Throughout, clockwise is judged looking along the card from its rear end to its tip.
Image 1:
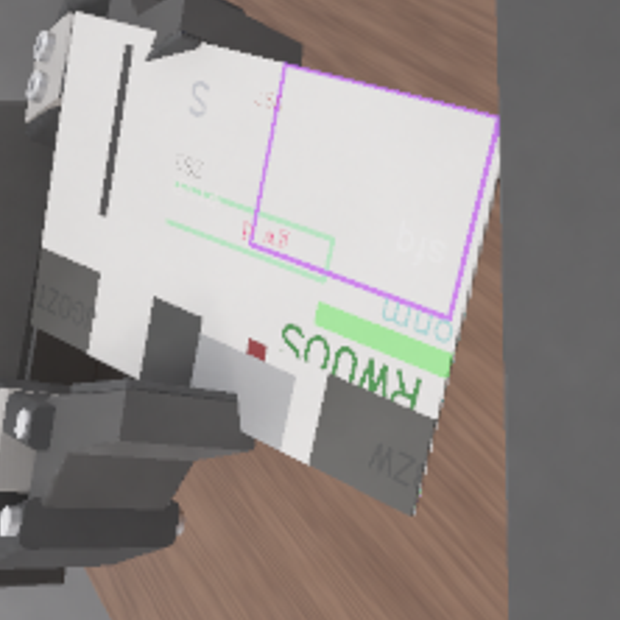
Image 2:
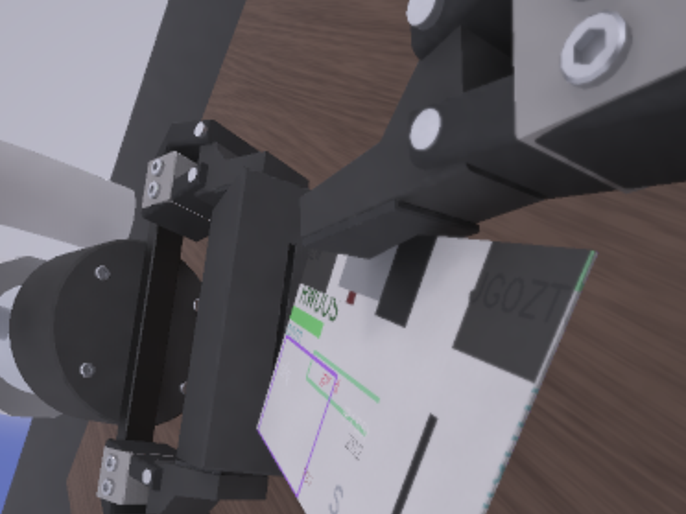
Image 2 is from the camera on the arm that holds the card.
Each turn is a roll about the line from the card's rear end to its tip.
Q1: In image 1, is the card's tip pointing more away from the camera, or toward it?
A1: toward
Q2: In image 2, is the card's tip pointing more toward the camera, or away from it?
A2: away
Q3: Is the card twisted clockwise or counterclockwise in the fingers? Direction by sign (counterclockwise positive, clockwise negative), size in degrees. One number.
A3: -14
